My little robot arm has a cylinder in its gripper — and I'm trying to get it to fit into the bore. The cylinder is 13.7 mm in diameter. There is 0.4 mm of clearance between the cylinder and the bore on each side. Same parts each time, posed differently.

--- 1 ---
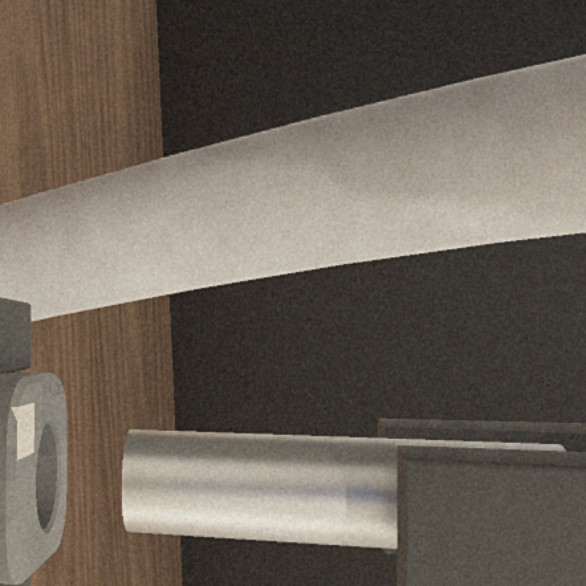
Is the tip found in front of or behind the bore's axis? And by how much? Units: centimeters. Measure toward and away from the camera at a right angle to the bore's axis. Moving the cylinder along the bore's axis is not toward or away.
0.00 cm
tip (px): [129, 480]
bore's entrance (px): [49, 476]
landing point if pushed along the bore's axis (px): [49, 476]
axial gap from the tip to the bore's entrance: 1.12 cm

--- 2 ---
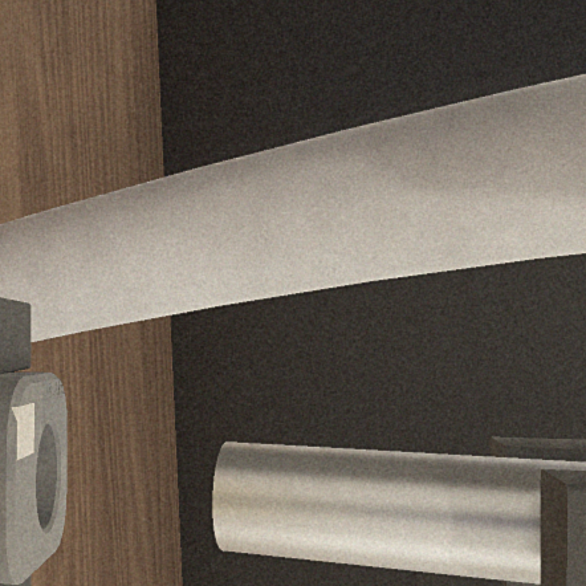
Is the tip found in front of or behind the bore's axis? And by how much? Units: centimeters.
in front, 0.42 cm
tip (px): [225, 495]
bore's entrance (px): [49, 476]
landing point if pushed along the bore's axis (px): [41, 486]
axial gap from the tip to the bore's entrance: 2.42 cm

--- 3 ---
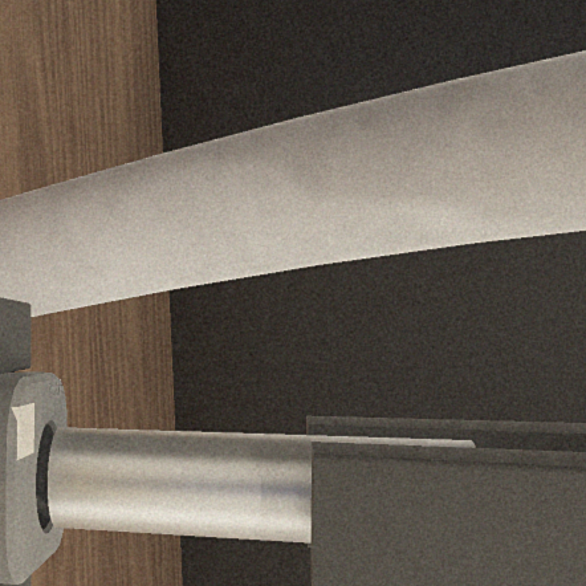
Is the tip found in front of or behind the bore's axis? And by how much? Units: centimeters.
in front, 0.02 cm
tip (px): [58, 477]
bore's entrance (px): [49, 476]
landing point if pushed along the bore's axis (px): [48, 476]
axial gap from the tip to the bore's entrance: 0.14 cm

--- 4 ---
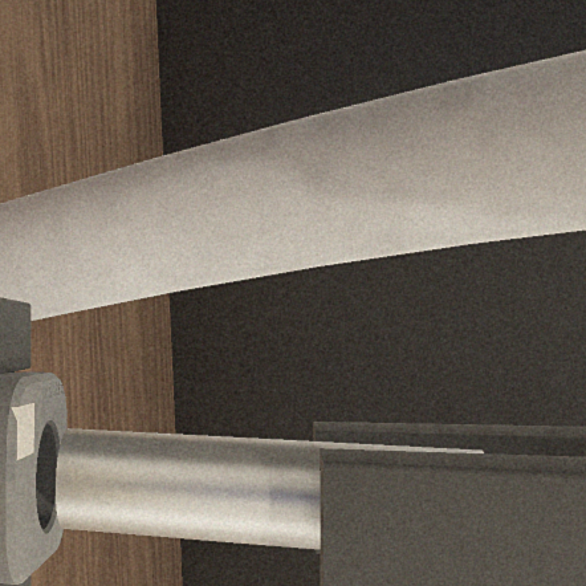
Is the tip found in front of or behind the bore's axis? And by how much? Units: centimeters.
0.00 cm
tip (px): [66, 478]
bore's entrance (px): [49, 476]
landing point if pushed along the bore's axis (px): [49, 477]
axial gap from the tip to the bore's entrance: 0.24 cm
